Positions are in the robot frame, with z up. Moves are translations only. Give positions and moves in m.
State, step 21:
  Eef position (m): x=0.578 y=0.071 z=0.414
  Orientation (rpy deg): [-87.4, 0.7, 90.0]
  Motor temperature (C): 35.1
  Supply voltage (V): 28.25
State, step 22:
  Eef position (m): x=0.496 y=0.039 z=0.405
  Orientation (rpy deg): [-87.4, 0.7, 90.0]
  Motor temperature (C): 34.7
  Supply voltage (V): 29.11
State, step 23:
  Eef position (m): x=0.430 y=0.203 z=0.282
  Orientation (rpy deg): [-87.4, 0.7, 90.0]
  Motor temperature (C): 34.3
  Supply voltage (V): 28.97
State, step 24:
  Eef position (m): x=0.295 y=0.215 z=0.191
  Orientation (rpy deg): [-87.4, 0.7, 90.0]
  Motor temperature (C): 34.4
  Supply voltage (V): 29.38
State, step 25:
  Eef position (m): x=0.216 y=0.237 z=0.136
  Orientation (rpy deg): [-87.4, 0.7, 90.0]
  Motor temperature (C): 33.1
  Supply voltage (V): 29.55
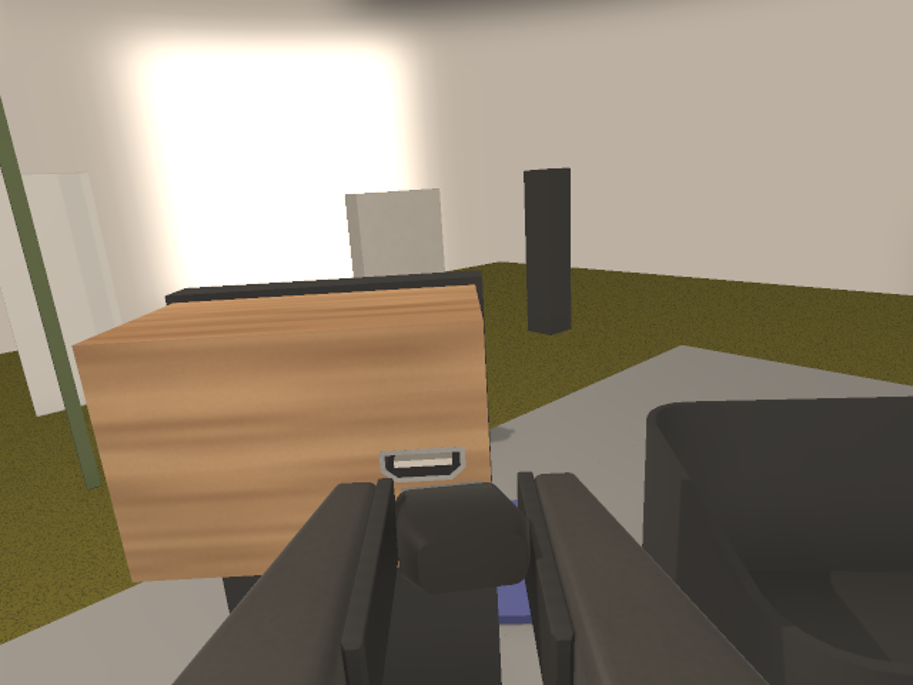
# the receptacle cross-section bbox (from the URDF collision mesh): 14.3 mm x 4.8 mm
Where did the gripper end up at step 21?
x=0.578 y=0.071 z=0.414
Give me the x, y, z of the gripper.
x=0.216 y=0.237 z=0.136
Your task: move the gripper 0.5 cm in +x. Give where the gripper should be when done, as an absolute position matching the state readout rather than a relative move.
x=0.221 y=0.237 z=0.136
